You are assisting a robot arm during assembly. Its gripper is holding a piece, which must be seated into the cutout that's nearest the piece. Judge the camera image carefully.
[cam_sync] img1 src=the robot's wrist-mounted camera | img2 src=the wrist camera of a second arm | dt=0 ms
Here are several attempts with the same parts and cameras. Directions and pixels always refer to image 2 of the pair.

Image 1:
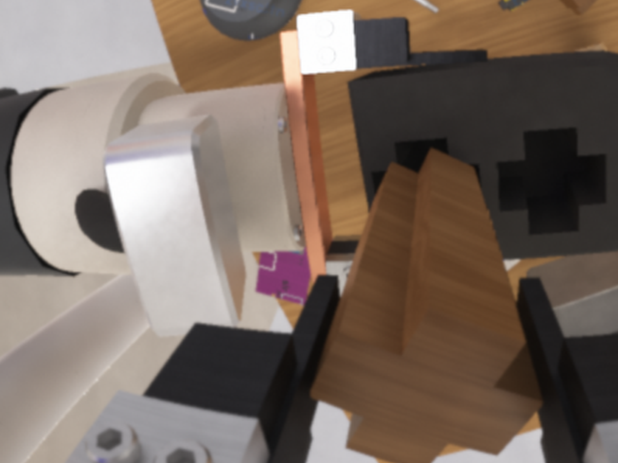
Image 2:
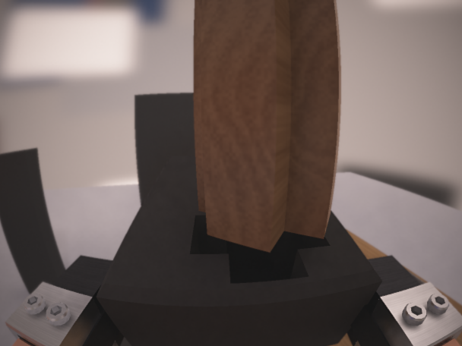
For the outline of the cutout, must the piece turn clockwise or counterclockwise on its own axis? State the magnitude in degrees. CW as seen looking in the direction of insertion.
Counterclockwise, 32°
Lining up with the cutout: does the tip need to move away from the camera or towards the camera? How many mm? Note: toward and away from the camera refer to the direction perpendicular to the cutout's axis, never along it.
Towards, 2 mm
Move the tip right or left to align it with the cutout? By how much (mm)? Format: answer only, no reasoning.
Left, 1 mm
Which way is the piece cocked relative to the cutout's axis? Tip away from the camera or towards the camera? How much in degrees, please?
Towards, 7°
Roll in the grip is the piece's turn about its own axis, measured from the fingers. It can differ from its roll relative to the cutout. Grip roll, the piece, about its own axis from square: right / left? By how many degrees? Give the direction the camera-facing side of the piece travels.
Left, 24°
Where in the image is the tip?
(265, 212)

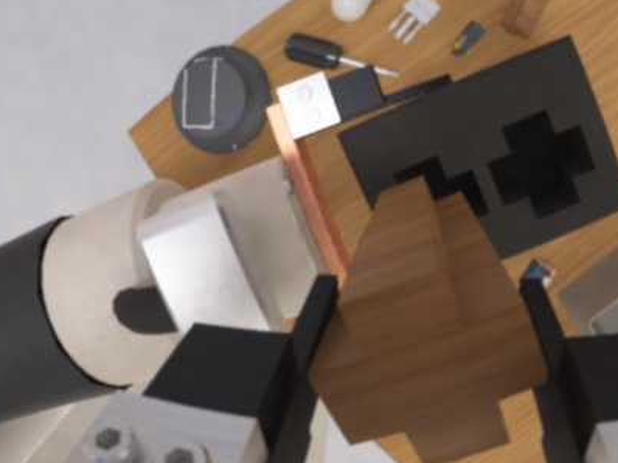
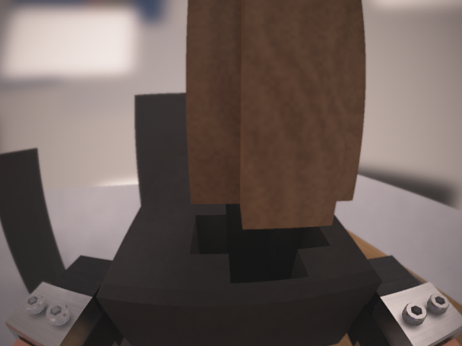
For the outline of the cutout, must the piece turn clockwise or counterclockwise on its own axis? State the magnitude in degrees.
Counterclockwise, 2°
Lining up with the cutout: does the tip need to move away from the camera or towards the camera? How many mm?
Away, 4 mm
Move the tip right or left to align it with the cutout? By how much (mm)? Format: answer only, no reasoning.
Left, 2 mm
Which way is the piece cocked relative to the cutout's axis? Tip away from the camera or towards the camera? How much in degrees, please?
Towards, 6°
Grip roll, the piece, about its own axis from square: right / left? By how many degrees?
Right, 22°
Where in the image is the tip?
(271, 189)

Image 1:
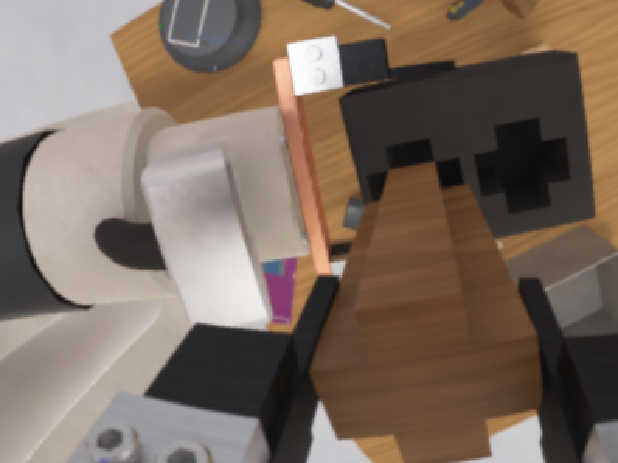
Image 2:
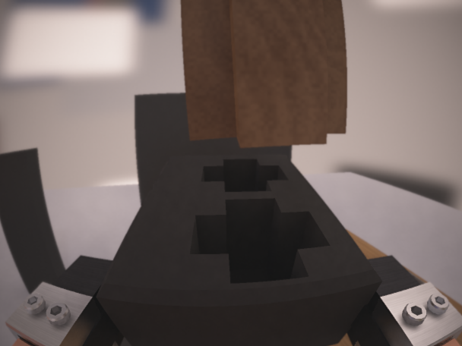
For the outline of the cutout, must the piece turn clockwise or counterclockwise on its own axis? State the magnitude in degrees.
Counterclockwise, 1°
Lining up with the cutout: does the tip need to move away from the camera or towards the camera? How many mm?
Towards, 2 mm
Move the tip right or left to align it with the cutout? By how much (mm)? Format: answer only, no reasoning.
0 mm
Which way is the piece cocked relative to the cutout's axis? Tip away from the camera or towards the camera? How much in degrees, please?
Towards, 2°
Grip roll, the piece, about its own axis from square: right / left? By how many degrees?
Right, 12°
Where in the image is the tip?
(266, 129)
